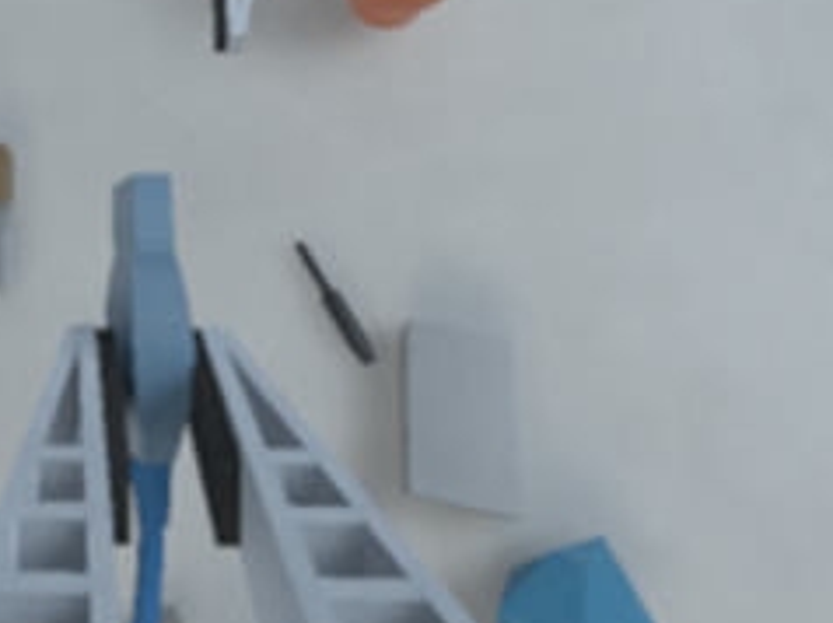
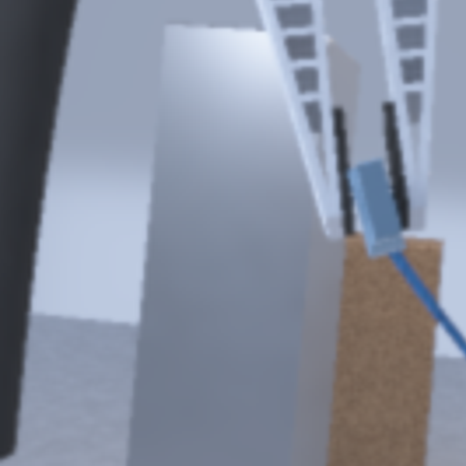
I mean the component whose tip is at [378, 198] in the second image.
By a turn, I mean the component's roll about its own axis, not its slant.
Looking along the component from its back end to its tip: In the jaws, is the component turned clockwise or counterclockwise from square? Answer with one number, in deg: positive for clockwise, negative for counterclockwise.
9
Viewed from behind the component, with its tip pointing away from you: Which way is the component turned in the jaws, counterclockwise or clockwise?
clockwise
